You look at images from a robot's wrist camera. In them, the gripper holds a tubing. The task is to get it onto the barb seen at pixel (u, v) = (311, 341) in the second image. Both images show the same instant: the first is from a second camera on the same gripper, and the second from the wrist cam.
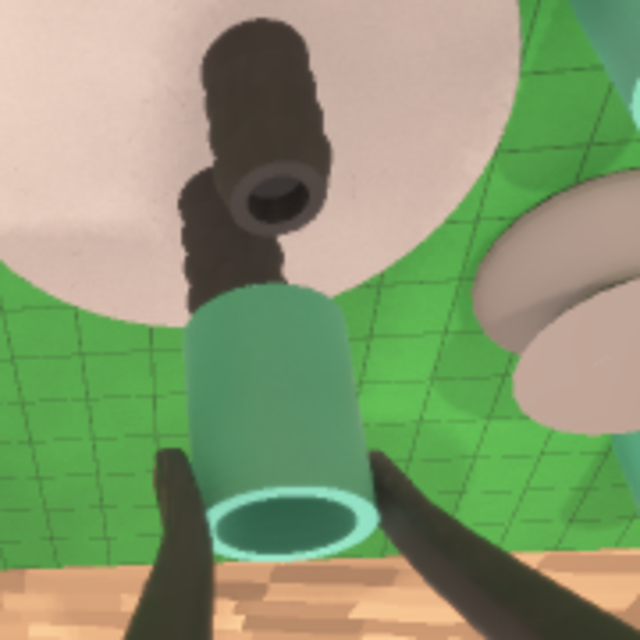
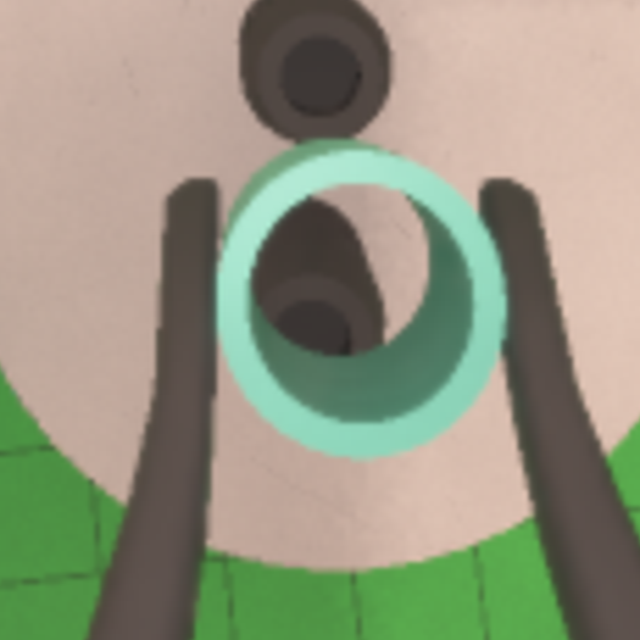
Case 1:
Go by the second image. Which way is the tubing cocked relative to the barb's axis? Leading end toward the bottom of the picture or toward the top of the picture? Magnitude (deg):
7.2° down
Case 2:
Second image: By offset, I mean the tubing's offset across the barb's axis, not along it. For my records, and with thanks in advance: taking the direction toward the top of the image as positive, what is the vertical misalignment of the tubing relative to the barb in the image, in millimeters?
+10.3 mm
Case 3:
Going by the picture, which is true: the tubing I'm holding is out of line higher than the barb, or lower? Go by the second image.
higher
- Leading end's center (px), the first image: [262, 331]
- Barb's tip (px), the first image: [277, 200]
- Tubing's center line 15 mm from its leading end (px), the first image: [274, 436]
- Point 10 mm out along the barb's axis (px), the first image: [287, 255]
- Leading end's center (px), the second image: [337, 258]
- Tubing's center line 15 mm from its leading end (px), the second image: [349, 280]
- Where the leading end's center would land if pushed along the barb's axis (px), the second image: [328, 226]
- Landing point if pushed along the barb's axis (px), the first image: [252, 261]
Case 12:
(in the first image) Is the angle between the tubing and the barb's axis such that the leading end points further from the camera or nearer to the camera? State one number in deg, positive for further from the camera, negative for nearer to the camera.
-7.1
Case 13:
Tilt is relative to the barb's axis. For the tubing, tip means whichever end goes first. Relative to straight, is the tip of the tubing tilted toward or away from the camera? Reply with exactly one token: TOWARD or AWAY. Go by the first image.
TOWARD
